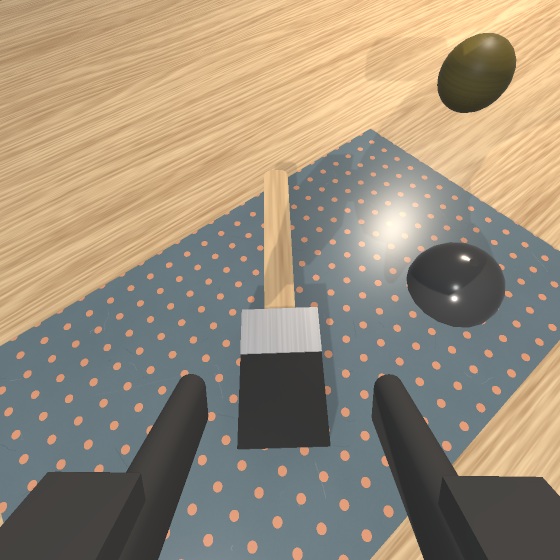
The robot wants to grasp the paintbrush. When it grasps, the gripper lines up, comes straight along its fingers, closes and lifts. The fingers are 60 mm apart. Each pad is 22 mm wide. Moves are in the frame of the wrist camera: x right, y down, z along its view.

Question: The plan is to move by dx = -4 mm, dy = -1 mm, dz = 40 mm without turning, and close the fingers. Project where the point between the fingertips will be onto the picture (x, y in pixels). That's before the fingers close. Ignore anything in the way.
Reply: (278, 364)

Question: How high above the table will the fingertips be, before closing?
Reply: 23 mm

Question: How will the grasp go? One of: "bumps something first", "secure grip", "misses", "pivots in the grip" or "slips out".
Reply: misses
